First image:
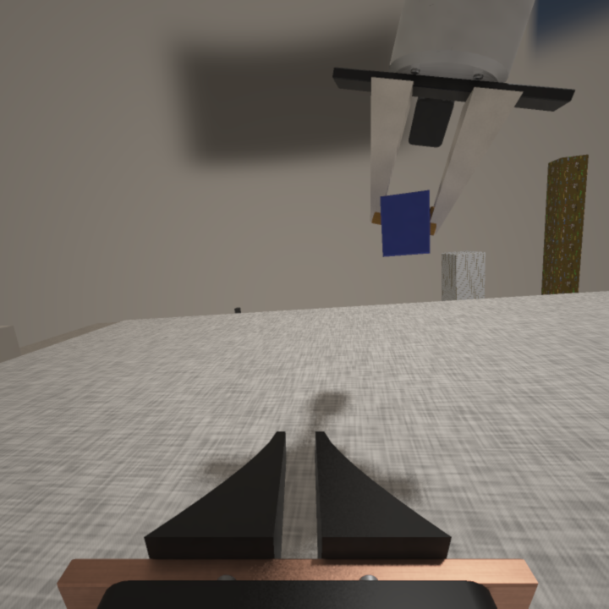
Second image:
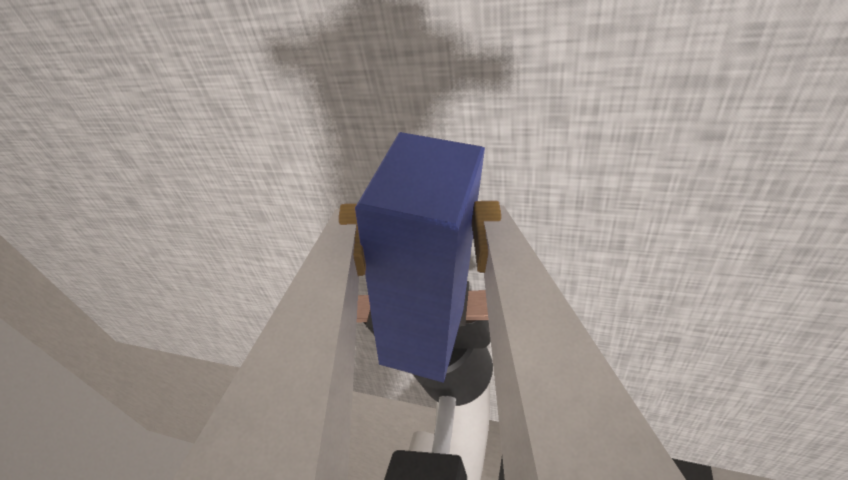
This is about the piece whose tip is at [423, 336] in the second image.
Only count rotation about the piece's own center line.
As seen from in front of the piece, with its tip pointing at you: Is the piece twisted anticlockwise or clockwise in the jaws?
Anticlockwise
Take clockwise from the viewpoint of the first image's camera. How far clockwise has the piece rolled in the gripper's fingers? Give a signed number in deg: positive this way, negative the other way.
-17
